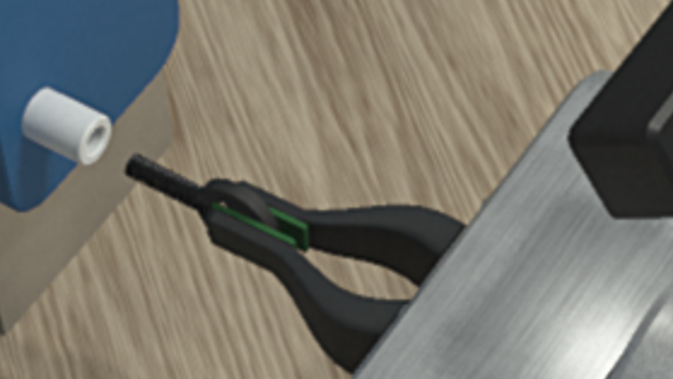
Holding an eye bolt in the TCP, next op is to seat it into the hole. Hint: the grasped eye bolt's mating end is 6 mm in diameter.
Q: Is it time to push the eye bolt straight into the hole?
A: Not yet. Shift the eye bolt 0.11 cm up in the image and 0.09 cm away from the camera. Then slide it straight in.
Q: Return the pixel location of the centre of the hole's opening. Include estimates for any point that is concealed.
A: (95, 141)
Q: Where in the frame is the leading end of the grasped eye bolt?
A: (131, 164)
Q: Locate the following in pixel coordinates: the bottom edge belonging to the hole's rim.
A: (89, 154)
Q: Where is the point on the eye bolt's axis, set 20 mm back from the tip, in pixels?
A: (203, 201)
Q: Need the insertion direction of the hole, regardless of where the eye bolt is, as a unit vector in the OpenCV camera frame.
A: [-0.84, -0.42, 0.34]
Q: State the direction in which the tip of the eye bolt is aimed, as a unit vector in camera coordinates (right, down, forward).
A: [-0.85, -0.43, 0.31]
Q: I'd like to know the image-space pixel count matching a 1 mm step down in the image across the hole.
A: 4.4
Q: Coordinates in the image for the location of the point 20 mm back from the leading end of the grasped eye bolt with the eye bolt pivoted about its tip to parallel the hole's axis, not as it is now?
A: (203, 200)
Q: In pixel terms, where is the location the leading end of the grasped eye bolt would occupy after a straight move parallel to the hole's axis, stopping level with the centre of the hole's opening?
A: (92, 144)
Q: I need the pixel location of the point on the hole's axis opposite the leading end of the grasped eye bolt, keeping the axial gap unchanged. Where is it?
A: (134, 160)
